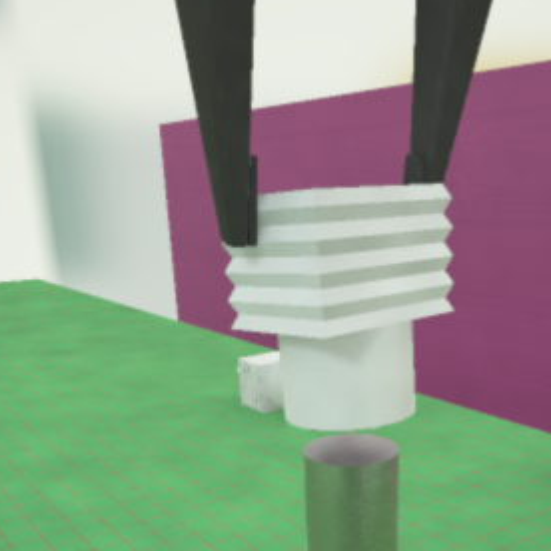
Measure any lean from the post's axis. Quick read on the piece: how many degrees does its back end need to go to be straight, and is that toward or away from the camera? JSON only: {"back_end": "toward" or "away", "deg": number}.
{"back_end": "toward", "deg": 2}
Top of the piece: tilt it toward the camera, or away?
Toward
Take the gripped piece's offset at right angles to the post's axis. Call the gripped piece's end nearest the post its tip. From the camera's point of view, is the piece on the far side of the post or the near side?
The far side
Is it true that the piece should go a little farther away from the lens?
No
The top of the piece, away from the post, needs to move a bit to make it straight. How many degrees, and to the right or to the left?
3° to the right
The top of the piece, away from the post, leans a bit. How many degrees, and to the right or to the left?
3° to the left
